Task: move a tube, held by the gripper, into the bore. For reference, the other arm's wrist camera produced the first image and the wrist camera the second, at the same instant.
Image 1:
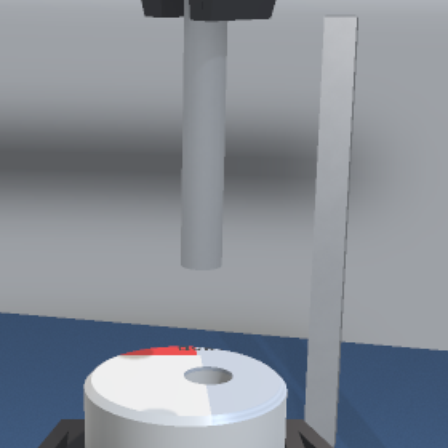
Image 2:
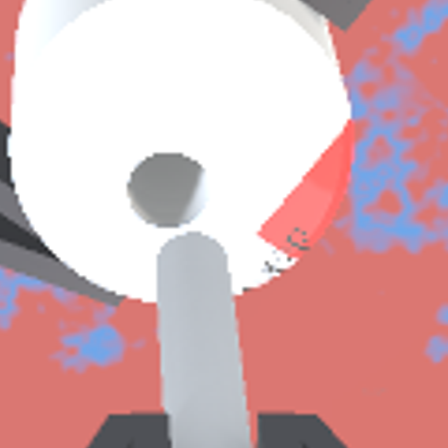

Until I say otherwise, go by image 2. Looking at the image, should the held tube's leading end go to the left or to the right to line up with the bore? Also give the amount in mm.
1 mm left

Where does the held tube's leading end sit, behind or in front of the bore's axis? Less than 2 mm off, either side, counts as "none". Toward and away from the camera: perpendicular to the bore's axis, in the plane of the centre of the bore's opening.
none
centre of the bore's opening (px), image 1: (208, 375)
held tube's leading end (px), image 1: (201, 264)
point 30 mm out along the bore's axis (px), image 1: (212, 184)
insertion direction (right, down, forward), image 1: [0.00, 0.97, 0.25]
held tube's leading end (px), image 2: (192, 265)
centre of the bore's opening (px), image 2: (168, 190)
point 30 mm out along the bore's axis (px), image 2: (181, 338)
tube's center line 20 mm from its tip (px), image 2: (202, 374)
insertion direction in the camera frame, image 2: [-0.01, -0.36, 0.93]
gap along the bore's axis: 18 mm
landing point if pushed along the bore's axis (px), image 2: (184, 183)
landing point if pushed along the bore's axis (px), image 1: (199, 373)
